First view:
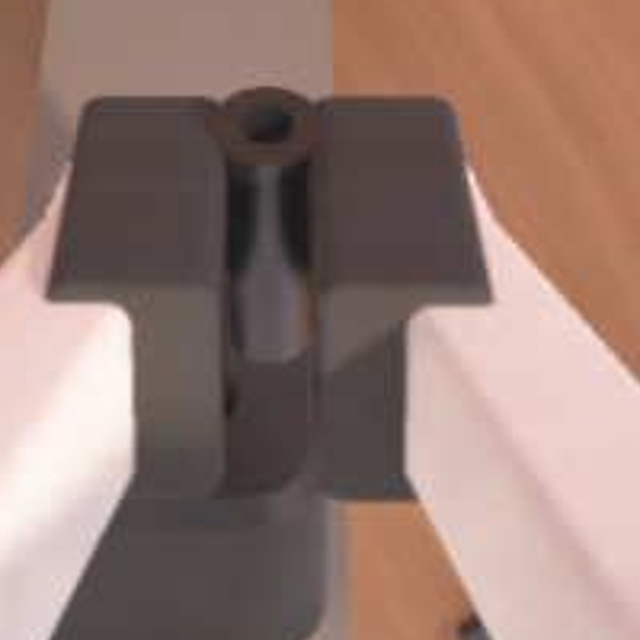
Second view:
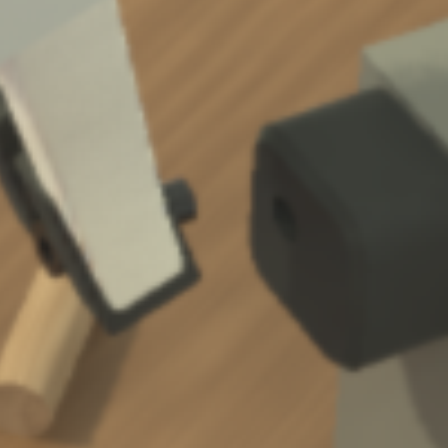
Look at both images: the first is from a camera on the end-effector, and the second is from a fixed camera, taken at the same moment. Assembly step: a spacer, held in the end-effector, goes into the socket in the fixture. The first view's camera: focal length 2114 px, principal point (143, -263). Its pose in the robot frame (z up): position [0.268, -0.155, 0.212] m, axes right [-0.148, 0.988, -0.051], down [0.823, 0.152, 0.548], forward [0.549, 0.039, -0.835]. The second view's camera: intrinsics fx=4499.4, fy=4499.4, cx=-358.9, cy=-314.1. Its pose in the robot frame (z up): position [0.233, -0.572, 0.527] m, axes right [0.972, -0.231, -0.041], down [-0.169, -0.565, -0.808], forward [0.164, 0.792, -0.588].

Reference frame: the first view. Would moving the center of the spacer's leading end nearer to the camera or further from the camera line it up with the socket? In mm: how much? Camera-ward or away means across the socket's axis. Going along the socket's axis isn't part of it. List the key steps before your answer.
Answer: The first view: leading end at (268, 332), socket at (199, 394)
The second view: leading end at (186, 199), socket at (284, 219)
Let g be the gap along the axis, d the offset away from the first view's camera, and s the offset to the right in the first view
s ≈ 5.8 mm
In the first view it looks 4.5 mm out along the axis: 0.64 g + 0.77 d - 0.02 s = 4.5
In the second view it looks 11.8 mm out along the axis: 0.92 g + 0.29 d + 0.28 s = 11.8
Solving: g = 12.4 mm, d = -4.3 mm
=> 4.3 mm further
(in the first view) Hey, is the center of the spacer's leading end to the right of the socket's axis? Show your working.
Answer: Leading end at (268, 332), socket at (199, 394)
Gap along the axis ≈ 12.5 mm
Pushed straight in, it lands at (269, 435)
Its miss has a component of 69.4 px to the right
Scale that way ≈ 11.92 px/mm
Offset = 69.4 / 11.92 = 5.8 mm
=> yes
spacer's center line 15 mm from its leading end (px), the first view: (267, 196)
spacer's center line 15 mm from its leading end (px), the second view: (92, 233)
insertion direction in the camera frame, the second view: [0.91, -0.27, 0.31]
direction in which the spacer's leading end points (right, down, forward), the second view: [0.91, -0.28, 0.30]
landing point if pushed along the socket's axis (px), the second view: (264, 171)
